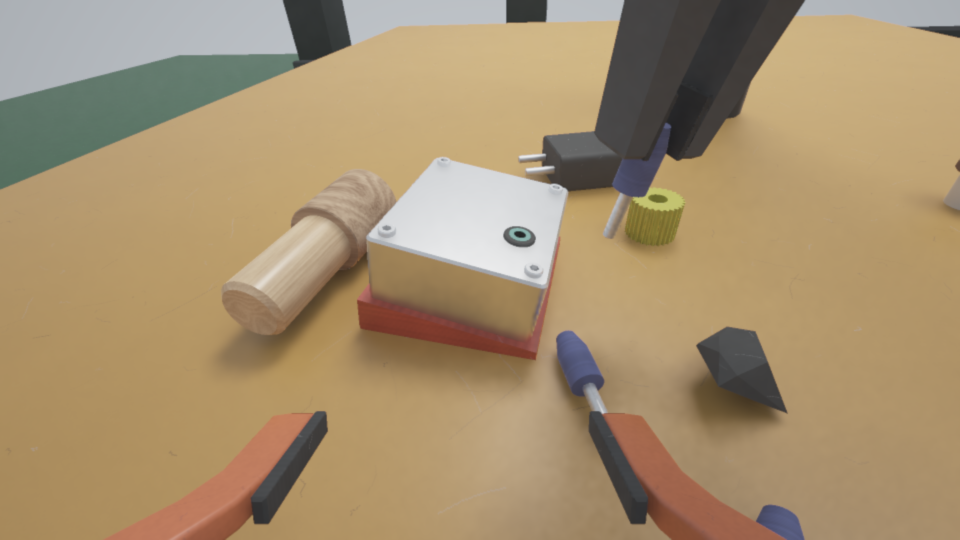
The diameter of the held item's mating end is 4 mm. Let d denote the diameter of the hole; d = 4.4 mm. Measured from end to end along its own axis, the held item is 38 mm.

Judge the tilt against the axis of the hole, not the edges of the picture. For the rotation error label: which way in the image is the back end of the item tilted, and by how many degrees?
Right, 2°
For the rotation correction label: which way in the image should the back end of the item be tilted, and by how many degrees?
Left, 2°
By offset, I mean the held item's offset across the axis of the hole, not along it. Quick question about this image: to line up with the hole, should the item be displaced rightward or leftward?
It should be displaced leftward.
